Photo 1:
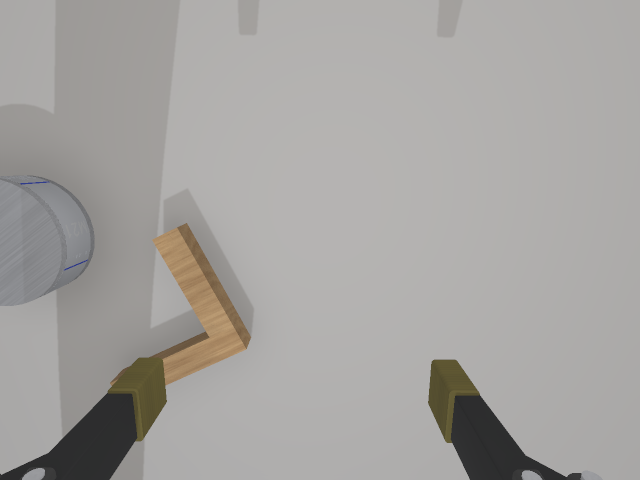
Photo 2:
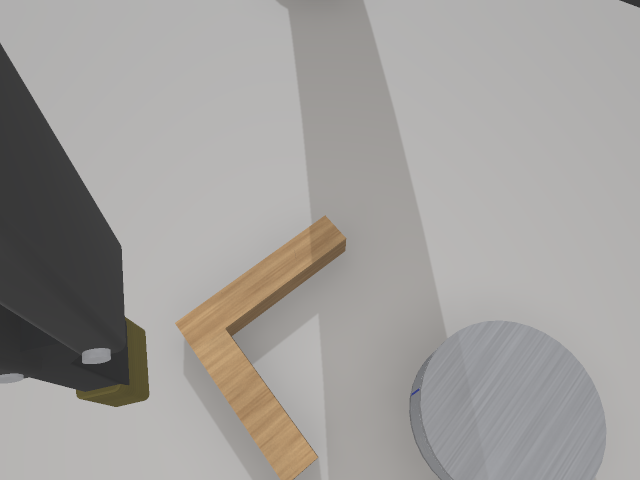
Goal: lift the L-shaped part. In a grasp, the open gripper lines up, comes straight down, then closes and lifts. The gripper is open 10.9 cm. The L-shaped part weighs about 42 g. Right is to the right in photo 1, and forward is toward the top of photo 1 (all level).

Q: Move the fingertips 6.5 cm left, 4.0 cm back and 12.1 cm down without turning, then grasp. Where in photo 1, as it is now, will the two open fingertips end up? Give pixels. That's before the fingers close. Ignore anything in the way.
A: (152, 334) and (294, 335)

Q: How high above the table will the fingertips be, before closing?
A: 0.7 cm

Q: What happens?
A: It's held firmly, and lifts cleanly.
